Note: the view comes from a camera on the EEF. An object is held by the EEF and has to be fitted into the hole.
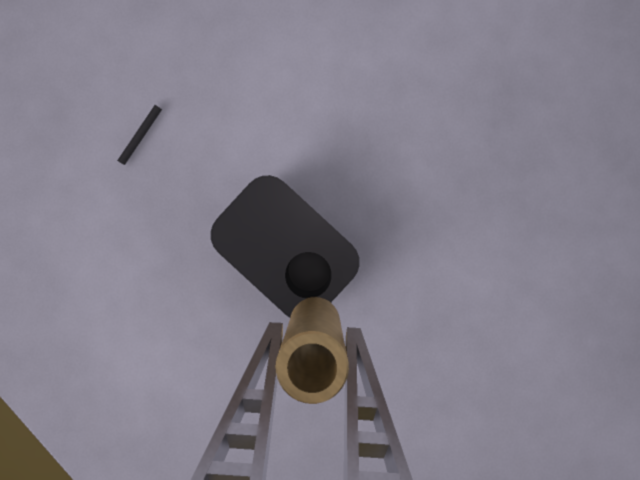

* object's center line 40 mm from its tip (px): (312, 359)
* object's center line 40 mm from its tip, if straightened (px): (313, 359)
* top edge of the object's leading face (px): (315, 297)

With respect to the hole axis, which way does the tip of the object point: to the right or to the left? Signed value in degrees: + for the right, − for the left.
0.3

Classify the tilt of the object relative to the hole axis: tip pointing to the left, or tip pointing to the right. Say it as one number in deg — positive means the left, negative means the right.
-0.3
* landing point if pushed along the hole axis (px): (316, 299)
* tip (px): (315, 322)

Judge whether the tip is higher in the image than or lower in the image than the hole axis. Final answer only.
lower
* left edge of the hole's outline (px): (285, 275)
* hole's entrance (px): (308, 275)
